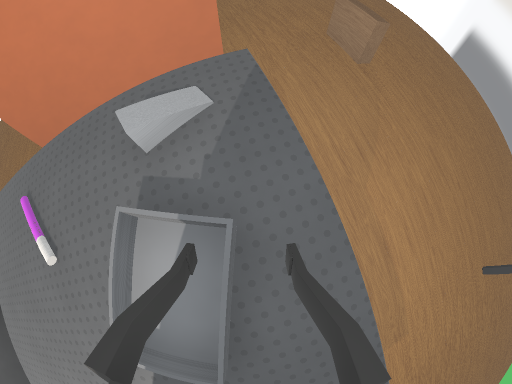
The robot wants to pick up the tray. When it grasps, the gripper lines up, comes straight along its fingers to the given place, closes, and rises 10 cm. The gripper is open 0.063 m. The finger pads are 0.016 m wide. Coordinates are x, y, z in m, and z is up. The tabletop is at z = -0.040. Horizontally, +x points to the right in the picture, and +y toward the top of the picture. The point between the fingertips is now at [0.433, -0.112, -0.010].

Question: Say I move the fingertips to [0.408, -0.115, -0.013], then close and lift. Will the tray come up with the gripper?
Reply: Yes

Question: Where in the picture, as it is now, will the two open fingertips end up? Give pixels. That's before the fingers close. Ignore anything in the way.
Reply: [166, 253] and [250, 256]

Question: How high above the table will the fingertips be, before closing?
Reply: 0.027 m

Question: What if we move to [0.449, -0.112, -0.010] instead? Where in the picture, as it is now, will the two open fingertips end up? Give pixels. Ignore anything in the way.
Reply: [218, 253] and [308, 251]

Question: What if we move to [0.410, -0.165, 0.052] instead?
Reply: [120, 351] and [250, 374]

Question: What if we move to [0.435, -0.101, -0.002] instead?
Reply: [196, 236] and [290, 236]

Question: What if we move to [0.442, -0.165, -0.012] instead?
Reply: [209, 322] and [296, 321]
